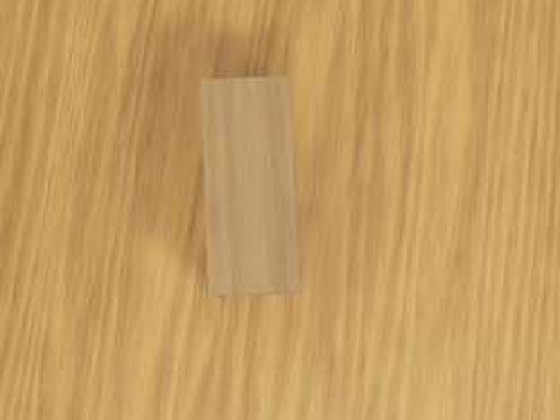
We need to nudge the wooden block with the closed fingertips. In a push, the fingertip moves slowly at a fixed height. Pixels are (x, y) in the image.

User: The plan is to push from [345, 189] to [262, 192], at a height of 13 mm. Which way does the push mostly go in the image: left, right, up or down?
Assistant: left

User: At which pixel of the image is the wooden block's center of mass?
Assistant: [249, 191]

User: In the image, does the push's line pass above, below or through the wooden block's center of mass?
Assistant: Through it

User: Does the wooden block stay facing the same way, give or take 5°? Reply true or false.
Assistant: true
